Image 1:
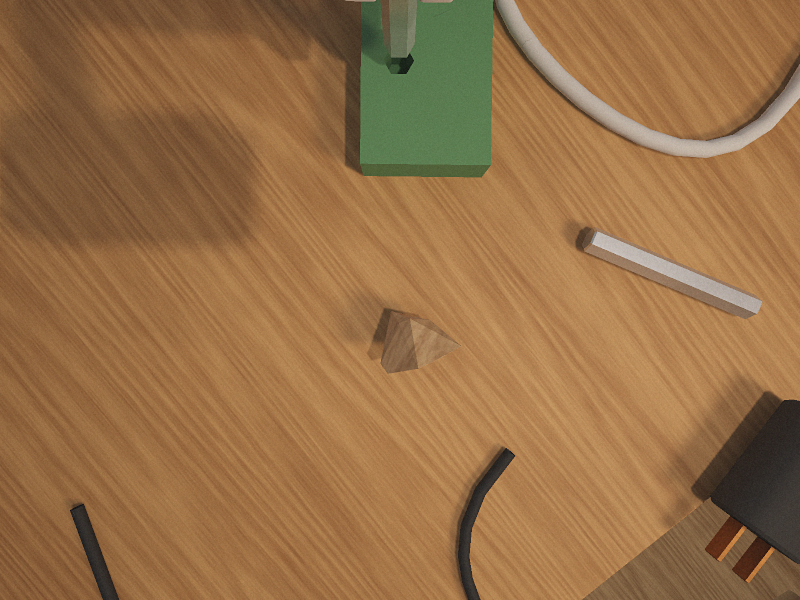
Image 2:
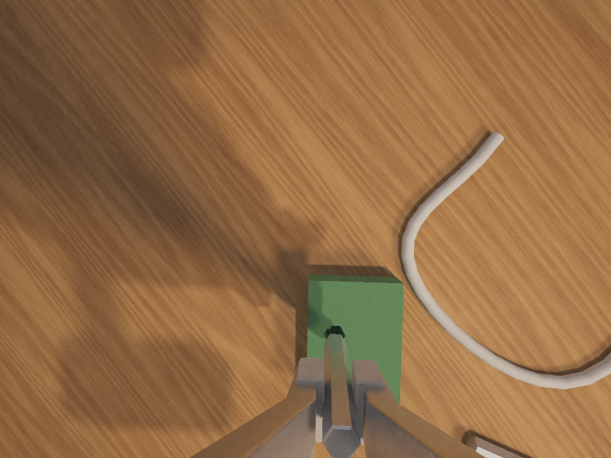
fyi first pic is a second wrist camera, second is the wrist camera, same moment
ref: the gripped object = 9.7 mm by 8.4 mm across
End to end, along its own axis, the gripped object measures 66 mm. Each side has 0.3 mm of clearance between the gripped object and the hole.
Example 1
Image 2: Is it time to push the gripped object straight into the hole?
Yes. It's lined up and straight, so push it straight in.
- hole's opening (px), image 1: [398, 60]
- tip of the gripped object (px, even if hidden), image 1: [399, 44]
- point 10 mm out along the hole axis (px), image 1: [399, 43]
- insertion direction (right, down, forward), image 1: [-0.01, -0.02, 1.00]
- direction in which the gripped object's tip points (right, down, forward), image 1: [0.00, -0.03, 1.00]
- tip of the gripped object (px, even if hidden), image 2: [335, 343]
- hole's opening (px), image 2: [334, 335]
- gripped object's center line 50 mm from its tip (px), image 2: [339, 407]
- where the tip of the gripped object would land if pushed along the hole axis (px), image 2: [334, 335]
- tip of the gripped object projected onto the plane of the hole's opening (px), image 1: [398, 60]
